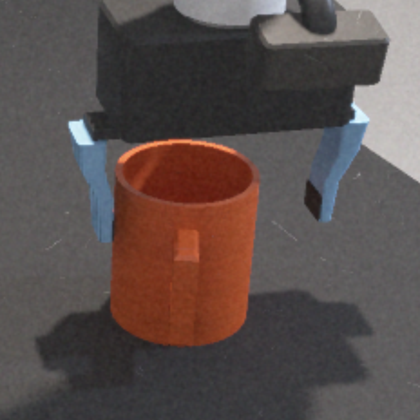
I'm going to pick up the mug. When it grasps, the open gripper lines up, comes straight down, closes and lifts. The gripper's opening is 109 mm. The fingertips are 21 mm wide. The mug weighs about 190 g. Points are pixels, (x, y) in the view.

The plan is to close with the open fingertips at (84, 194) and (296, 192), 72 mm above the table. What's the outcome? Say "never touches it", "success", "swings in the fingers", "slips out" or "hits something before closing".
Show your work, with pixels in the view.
Way in: clear.
The fingers overlap it by 10 mm from their tips.
Width at the pads: 73 mm
Once gripped, the pads press on it head-on.
Weight: about 190 g
Center of mass: (181, 257), 4 mm horizontally from the middle of where it's gripped
The pads can hold that.
Answer: success
